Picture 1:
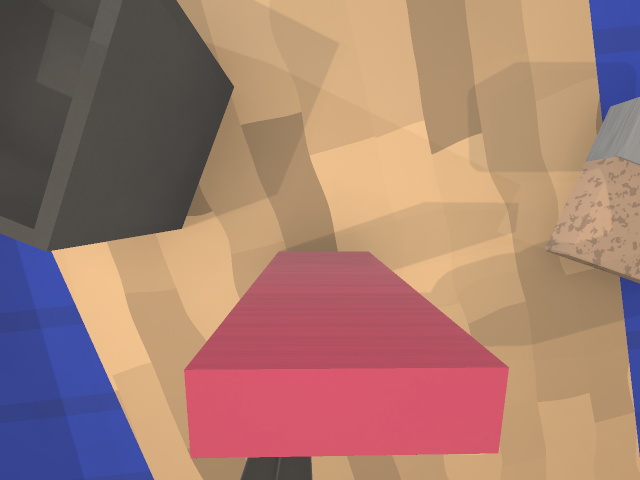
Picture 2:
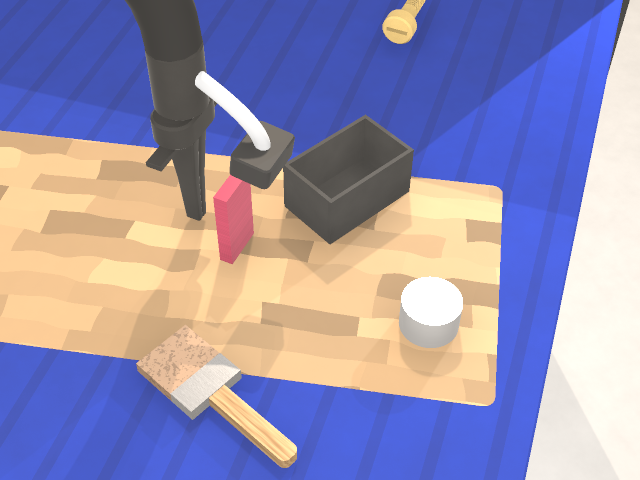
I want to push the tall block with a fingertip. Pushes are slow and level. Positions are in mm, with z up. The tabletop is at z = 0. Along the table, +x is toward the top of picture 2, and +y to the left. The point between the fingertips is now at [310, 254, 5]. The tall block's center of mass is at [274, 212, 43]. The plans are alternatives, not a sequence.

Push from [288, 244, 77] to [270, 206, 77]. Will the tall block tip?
Yes.

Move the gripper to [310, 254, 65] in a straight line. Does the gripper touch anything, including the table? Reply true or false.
false

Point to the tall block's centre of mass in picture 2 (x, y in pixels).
[234, 216]

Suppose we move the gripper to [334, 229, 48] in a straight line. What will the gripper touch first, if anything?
Nothing

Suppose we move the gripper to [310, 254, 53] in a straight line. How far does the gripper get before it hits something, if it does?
All the way
